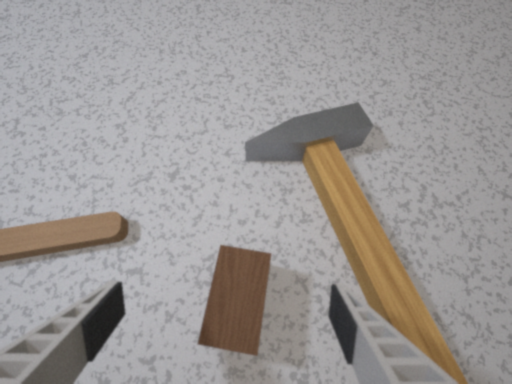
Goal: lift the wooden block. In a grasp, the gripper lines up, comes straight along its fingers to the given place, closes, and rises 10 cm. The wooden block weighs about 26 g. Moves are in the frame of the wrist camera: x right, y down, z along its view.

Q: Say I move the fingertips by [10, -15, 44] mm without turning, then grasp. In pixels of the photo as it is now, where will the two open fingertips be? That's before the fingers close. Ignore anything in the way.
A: [178, 241] and [325, 244]

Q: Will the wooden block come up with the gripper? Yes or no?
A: Yes
